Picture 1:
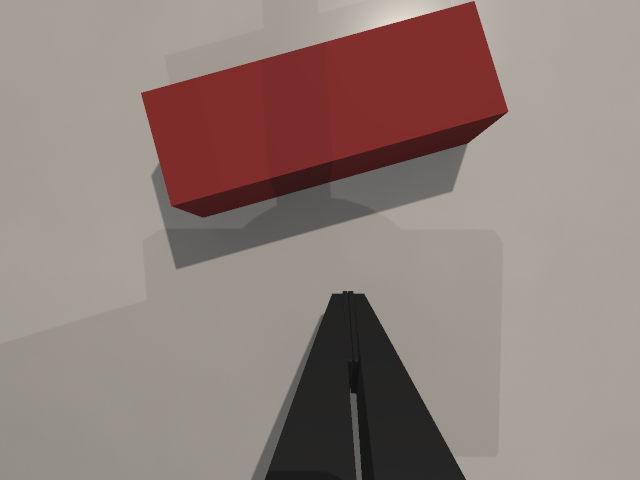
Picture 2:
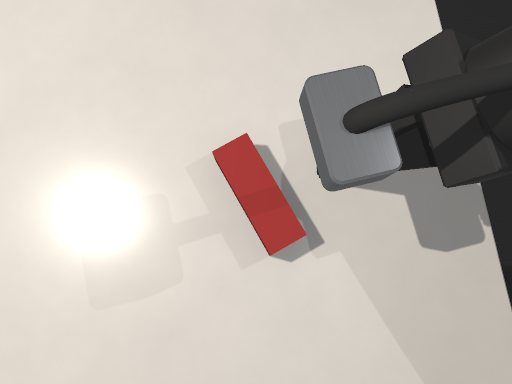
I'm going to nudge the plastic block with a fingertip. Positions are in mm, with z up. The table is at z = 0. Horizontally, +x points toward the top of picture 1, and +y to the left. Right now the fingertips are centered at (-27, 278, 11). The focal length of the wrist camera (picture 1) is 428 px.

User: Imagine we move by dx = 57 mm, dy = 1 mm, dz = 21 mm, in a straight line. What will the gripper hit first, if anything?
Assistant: The plastic block

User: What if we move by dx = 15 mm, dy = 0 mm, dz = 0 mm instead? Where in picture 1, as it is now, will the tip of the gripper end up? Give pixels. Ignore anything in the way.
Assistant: (346, 264)

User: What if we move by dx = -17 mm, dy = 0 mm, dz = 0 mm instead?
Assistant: (347, 356)
